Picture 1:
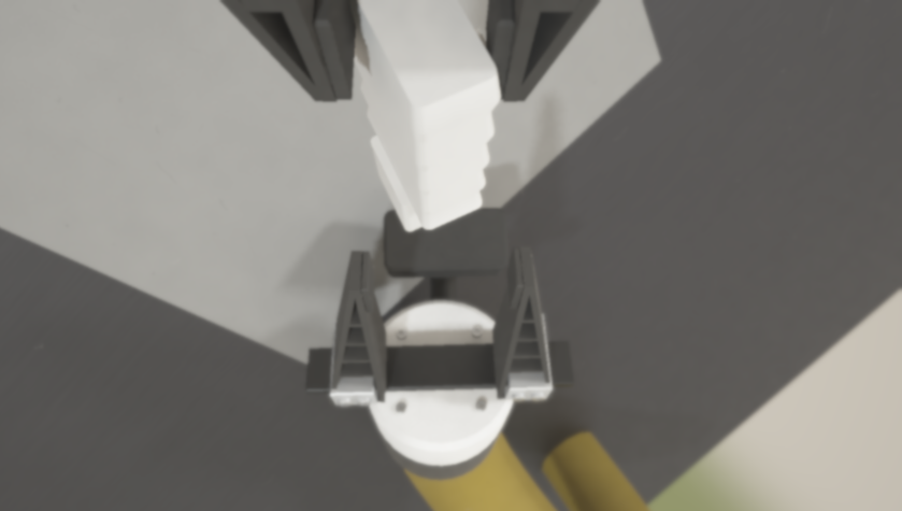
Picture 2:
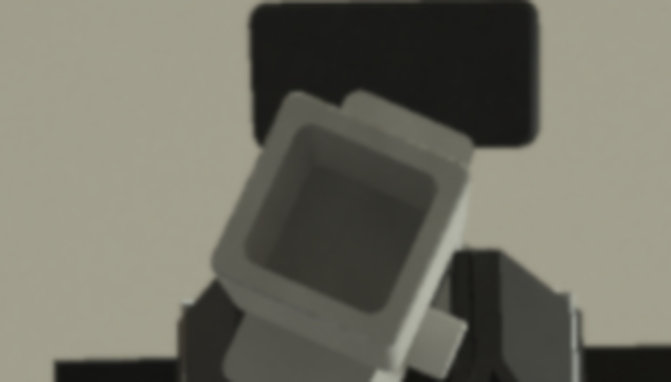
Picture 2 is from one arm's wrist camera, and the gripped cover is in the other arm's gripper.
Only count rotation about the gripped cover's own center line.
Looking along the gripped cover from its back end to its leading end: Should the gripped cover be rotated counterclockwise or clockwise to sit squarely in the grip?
clockwise

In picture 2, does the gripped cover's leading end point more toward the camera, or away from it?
toward
